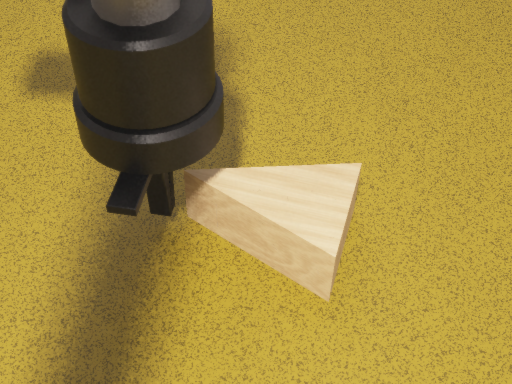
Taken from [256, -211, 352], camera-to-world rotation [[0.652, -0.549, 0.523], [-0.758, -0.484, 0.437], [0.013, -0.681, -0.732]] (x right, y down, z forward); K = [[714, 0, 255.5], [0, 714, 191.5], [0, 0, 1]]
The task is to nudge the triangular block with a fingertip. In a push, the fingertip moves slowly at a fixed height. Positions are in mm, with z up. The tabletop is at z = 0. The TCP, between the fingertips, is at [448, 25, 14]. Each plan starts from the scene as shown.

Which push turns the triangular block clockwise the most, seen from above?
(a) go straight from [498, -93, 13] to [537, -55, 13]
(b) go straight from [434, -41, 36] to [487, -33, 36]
(b)
